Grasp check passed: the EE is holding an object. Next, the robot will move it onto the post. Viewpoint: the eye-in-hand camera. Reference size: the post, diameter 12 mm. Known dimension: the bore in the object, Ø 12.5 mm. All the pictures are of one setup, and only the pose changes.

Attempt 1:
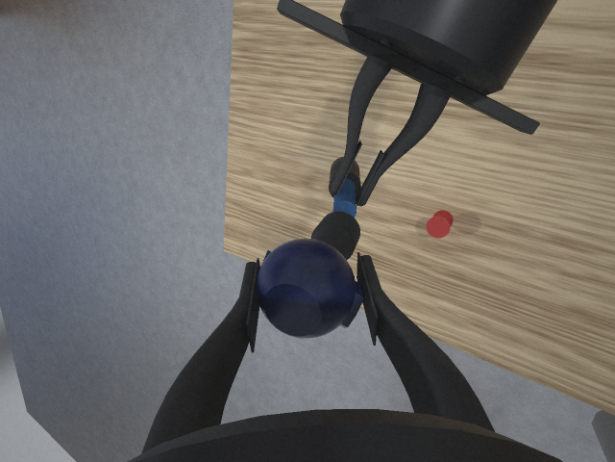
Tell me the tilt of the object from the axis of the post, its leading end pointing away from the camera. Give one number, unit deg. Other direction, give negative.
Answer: +5
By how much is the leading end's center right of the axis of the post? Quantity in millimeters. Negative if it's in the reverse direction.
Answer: -2
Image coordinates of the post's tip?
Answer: (344, 211)
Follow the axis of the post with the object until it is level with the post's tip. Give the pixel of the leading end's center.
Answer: (340, 208)

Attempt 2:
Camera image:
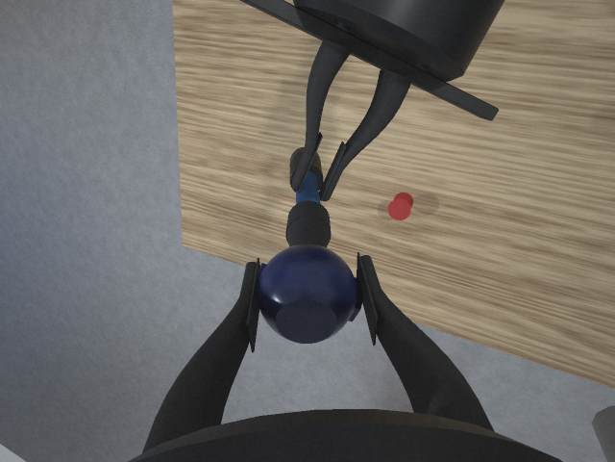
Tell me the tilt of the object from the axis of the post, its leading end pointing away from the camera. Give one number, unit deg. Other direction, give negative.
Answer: +1
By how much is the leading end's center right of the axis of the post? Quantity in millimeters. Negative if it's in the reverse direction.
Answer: 0
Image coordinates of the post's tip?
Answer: (308, 208)
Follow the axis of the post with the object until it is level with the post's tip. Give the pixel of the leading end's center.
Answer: (307, 205)

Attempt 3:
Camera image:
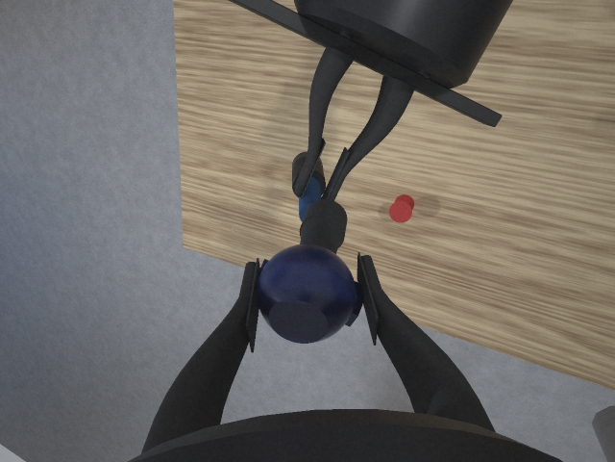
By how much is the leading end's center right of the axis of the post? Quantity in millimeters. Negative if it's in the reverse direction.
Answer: +7
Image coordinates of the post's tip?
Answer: (311, 214)
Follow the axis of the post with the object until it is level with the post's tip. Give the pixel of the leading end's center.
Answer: (324, 204)

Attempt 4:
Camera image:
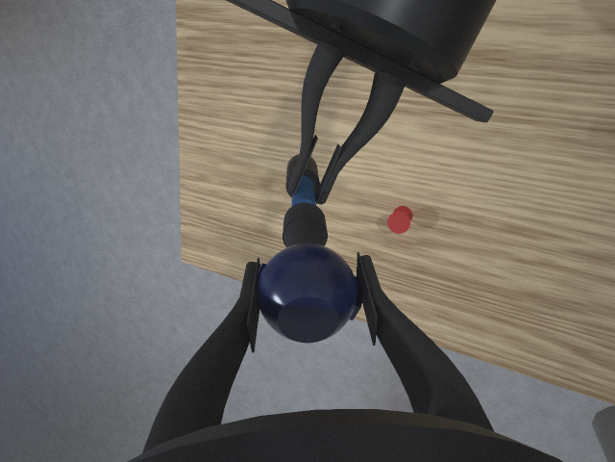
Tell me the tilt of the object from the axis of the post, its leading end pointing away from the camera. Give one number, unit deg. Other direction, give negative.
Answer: -2
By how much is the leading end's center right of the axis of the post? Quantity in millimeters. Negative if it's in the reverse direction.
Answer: 0
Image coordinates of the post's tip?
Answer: (304, 210)
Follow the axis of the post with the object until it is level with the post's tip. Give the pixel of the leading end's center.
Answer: (304, 210)

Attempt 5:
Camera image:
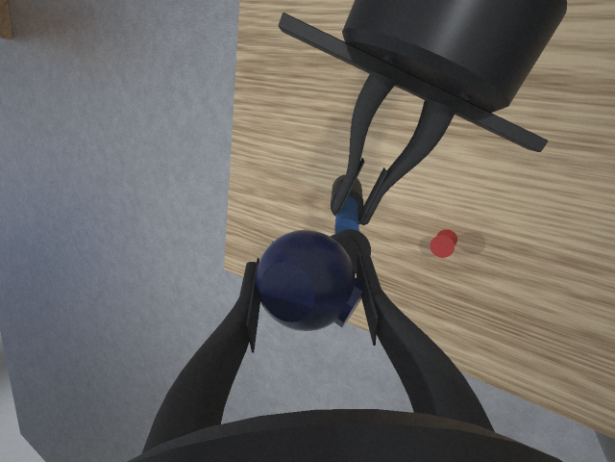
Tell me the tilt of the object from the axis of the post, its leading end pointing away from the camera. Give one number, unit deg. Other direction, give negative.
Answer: +16
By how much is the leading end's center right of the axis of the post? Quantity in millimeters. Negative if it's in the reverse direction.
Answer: +2
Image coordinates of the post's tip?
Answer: (346, 230)
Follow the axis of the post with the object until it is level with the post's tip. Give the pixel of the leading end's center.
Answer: (350, 233)

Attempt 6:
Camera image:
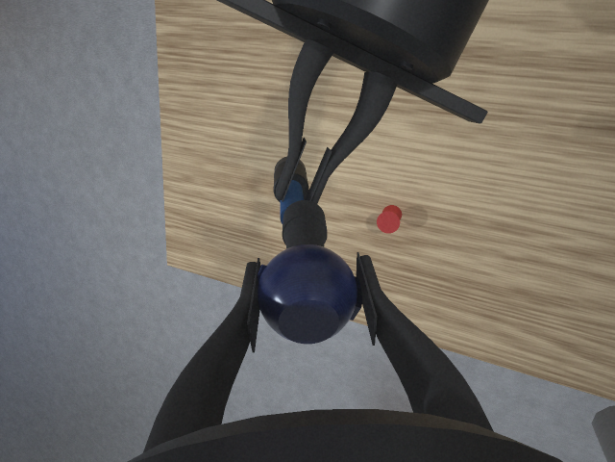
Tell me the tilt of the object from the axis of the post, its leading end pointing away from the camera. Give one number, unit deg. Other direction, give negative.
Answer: -3
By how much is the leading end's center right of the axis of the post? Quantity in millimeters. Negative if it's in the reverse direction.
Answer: +5
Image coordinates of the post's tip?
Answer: (293, 218)
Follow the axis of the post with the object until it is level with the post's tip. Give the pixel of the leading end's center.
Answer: (303, 215)

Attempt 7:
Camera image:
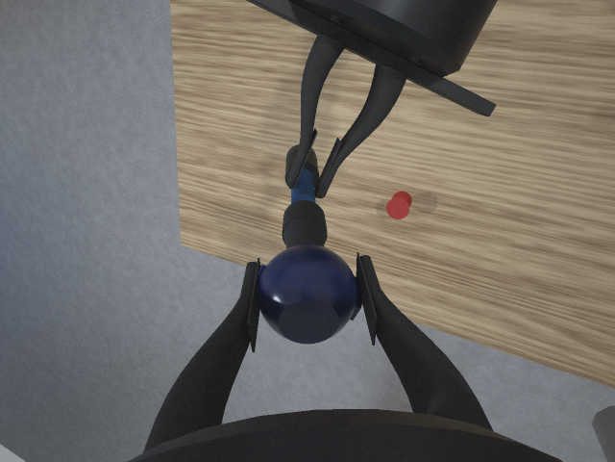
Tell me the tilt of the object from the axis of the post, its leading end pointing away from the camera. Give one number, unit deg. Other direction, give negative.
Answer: 0
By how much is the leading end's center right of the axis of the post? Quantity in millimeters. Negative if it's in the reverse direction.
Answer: 0
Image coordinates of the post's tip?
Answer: (303, 205)
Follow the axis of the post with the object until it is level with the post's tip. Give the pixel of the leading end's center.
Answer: (303, 205)

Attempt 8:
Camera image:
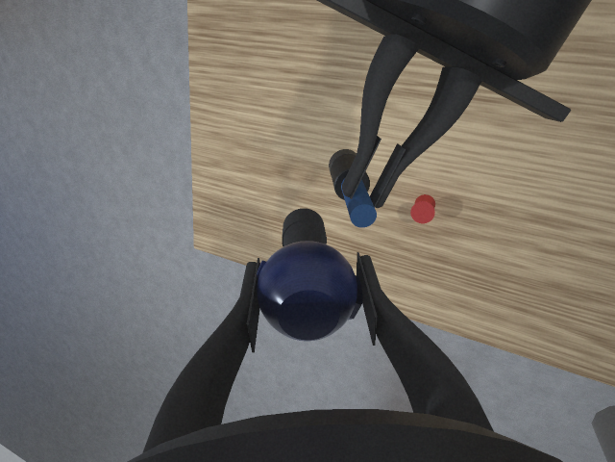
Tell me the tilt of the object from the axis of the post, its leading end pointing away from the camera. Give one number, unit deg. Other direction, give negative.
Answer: +6
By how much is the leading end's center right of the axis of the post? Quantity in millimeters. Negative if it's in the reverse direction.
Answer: -27
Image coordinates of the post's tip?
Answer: (363, 216)
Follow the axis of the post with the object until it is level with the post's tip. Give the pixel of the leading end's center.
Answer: (303, 225)
